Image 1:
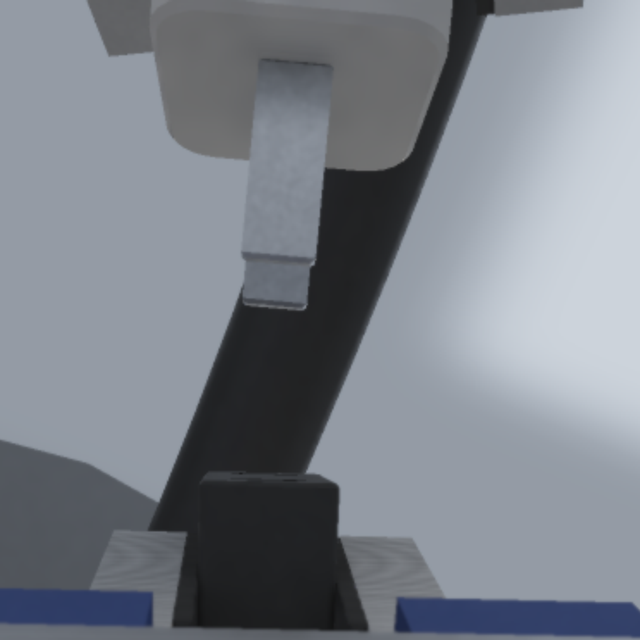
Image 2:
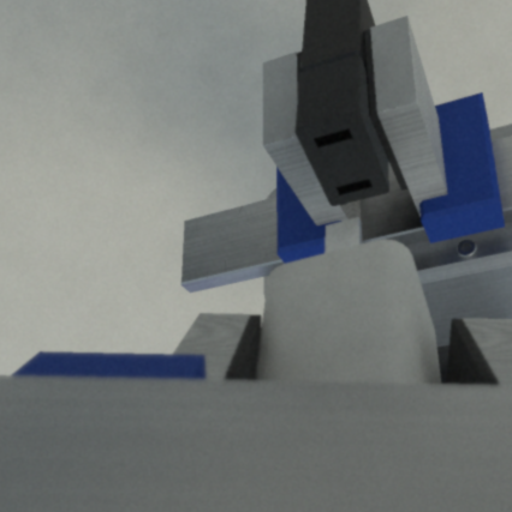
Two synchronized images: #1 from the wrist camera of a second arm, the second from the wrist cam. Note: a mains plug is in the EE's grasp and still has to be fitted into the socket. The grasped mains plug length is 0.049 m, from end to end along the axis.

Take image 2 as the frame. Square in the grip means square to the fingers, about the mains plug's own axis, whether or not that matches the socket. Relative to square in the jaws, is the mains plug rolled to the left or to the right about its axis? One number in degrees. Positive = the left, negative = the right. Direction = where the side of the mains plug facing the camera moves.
19
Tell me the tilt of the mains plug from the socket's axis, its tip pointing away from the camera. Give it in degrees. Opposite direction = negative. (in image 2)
10
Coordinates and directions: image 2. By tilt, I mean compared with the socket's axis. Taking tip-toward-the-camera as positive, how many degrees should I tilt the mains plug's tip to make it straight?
10 degrees
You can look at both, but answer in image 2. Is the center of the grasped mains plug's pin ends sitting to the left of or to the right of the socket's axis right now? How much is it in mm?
2 mm right
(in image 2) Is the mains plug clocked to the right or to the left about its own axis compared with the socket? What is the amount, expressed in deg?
1° right
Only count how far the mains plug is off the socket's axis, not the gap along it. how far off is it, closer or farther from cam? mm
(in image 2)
farther, 6 mm
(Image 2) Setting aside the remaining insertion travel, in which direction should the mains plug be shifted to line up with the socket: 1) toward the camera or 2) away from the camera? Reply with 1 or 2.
1
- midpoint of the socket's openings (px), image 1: (266, 476)
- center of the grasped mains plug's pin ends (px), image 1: (275, 286)
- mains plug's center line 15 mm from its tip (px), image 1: (291, 119)
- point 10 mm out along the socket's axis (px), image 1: (269, 374)
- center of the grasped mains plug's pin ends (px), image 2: (353, 250)
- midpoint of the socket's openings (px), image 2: (344, 163)
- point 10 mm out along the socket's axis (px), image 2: (343, 199)
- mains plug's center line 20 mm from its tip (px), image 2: (354, 322)
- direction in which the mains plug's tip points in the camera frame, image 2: [0.02, -0.74, 0.67]
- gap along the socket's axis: 18 mm
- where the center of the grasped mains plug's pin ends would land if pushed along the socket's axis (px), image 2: (354, 185)
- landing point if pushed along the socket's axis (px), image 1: (270, 479)
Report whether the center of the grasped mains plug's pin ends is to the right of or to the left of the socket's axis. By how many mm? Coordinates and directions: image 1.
0 mm
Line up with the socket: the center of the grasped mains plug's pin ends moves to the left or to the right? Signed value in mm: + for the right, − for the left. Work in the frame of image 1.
0
